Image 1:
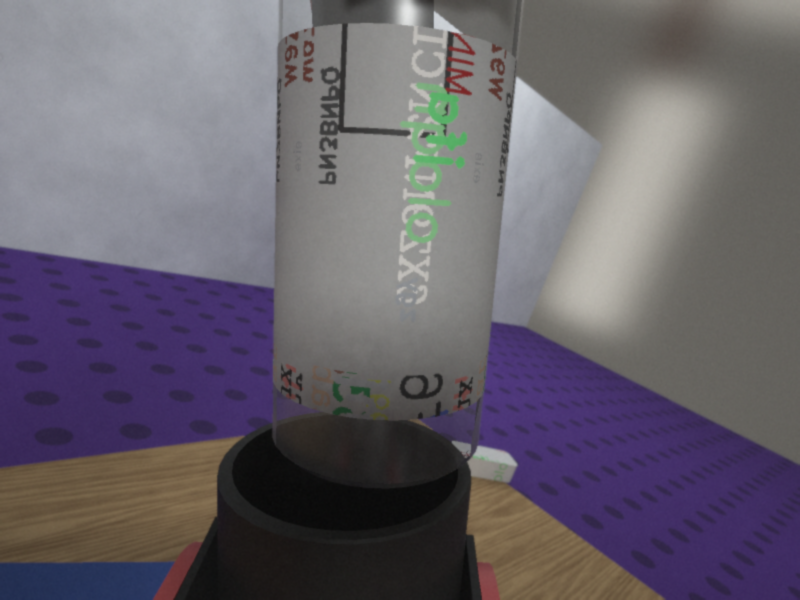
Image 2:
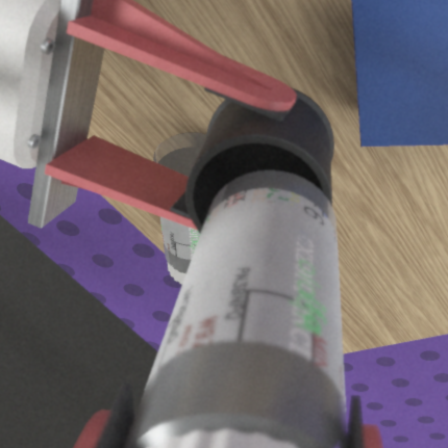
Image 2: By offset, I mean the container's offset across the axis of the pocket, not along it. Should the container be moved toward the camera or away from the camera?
toward the camera
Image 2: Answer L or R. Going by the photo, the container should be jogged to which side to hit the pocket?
L
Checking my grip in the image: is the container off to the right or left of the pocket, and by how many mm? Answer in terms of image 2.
Right, 5.2 mm
